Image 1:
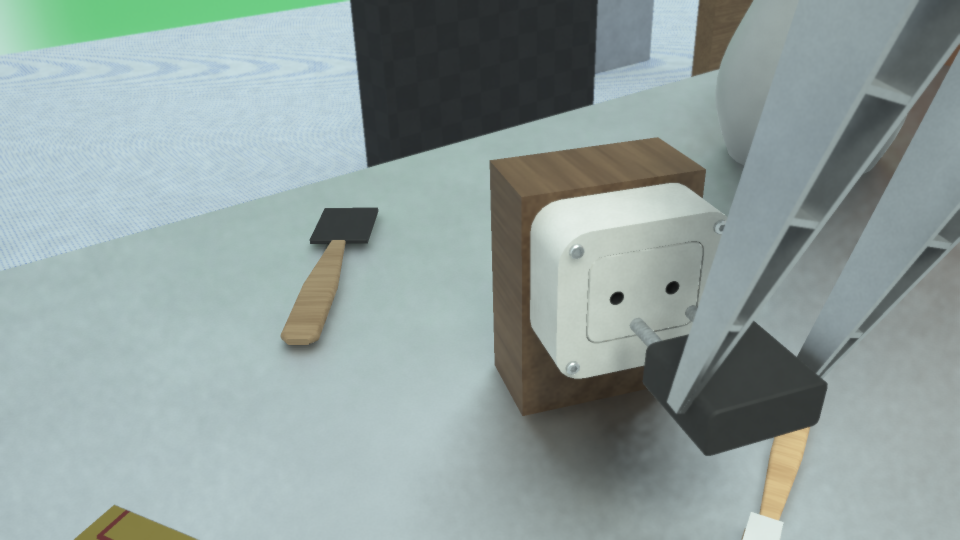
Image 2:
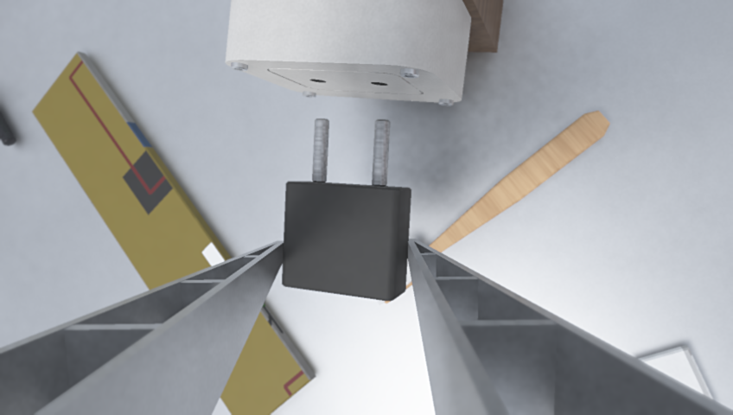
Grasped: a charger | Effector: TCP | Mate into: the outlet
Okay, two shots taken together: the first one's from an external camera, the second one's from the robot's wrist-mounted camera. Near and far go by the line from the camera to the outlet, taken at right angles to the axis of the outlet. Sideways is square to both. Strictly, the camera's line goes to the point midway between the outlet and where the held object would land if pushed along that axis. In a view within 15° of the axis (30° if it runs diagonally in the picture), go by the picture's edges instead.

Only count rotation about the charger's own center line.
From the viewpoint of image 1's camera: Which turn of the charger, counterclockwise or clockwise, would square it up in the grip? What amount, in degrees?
clockwise, 19°
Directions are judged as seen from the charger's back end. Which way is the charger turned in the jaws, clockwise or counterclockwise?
counterclockwise
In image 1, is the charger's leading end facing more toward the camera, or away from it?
away
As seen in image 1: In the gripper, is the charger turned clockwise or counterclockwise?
counterclockwise
